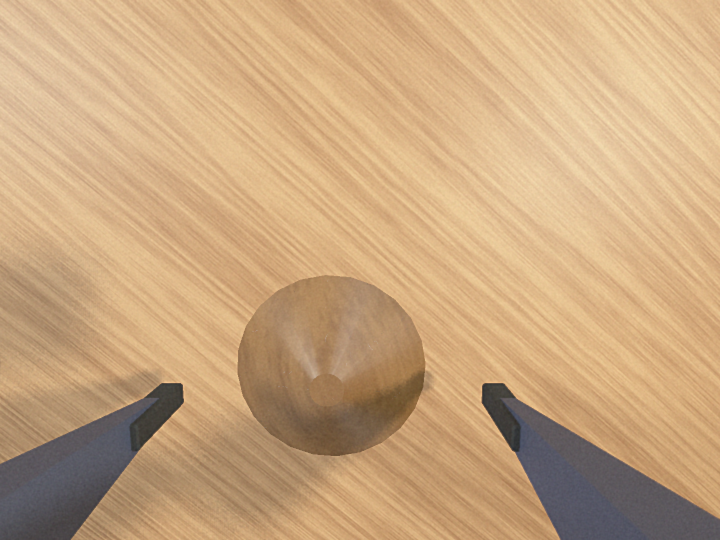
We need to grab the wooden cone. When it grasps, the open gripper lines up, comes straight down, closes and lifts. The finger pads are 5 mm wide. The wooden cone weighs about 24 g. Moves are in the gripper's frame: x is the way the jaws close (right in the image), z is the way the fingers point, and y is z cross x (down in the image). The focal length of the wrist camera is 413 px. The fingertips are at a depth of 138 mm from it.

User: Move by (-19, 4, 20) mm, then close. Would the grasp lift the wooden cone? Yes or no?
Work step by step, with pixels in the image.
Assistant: Open fingertips: (156, 380) and (415, 381)
Their height above the table: 13 mm
Way in: clear.
The fingers overlap it by 9 mm from their tips.
They meet a corner or a slope.
That's too steep for friction to hold.
Answer: No
